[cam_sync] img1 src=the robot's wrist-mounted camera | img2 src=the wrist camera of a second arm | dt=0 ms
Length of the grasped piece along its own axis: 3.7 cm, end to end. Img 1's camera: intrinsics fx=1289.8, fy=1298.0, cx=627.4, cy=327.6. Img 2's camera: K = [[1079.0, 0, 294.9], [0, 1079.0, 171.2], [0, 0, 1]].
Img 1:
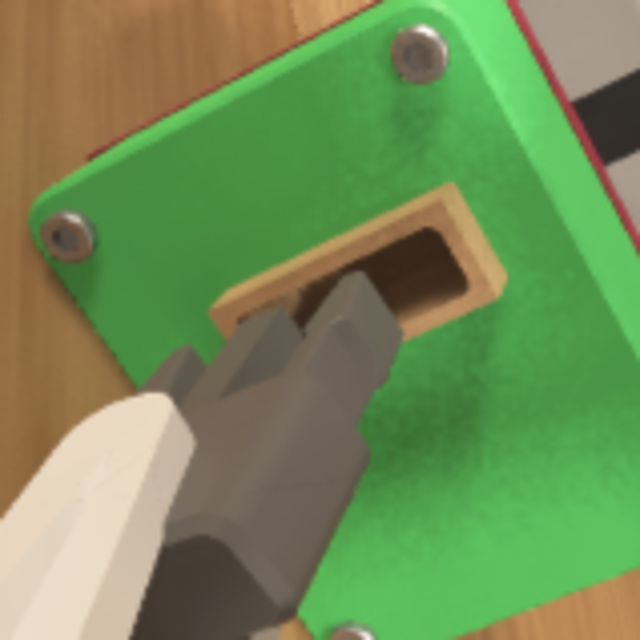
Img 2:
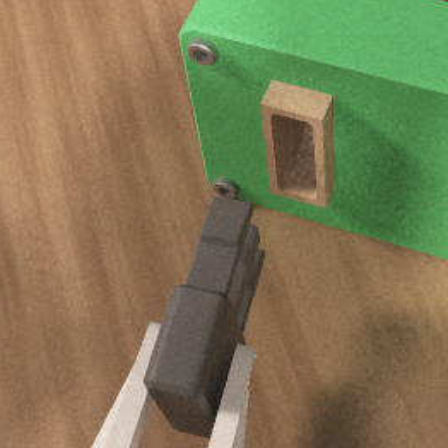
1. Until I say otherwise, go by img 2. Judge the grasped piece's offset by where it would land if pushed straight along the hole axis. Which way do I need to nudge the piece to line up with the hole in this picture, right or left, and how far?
Right, 4.2 mm
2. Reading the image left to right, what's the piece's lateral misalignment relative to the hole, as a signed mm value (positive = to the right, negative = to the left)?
-4.2 mm
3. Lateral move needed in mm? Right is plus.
4.2 mm
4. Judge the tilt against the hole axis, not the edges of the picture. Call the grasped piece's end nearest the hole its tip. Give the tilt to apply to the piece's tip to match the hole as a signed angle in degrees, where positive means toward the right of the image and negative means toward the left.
+7°
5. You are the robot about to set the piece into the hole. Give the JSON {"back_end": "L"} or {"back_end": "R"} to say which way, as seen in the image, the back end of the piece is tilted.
{"back_end": "R"}
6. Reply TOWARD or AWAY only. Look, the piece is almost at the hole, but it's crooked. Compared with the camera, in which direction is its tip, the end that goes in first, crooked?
TOWARD
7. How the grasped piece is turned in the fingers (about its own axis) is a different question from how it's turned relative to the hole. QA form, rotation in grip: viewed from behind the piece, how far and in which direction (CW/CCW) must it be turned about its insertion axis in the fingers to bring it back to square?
10° CW
